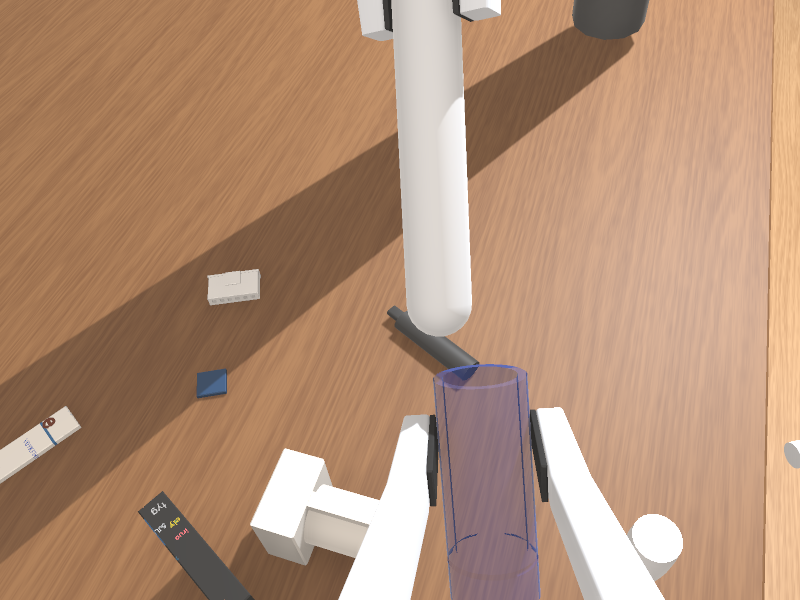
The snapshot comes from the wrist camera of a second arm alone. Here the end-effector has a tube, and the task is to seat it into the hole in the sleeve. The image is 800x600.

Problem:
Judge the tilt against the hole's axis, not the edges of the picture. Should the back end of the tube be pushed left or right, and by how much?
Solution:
Left, 2°
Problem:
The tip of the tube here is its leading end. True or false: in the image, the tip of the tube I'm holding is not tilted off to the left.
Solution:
False
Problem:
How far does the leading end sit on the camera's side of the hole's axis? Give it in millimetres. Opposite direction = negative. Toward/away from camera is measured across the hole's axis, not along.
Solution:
-0.3
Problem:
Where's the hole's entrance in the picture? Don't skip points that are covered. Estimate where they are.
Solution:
x=479, y=375
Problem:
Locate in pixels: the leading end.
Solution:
x=440, y=335
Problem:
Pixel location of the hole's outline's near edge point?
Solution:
x=481, y=386
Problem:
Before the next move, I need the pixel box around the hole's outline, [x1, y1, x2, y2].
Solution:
[442, 366, 517, 386]
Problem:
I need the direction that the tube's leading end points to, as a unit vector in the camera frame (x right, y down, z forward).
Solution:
[0.05, 0.99, 0.12]
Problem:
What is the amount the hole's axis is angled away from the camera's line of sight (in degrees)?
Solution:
75 degrees
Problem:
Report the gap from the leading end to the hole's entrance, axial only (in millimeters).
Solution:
10.9 mm
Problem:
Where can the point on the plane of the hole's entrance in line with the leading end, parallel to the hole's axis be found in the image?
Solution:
x=443, y=378
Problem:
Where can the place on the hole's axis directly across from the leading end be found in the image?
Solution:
x=476, y=333
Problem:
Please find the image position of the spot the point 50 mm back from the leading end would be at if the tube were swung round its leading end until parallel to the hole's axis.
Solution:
x=424, y=129
